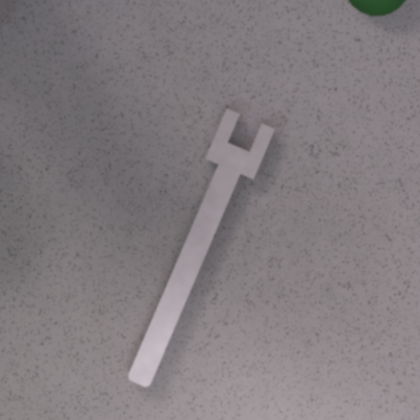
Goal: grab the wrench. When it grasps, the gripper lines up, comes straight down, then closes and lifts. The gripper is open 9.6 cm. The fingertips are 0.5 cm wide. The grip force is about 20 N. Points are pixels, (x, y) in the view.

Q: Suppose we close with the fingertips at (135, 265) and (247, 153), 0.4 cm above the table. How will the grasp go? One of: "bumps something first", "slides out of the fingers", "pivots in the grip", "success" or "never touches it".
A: bumps something first
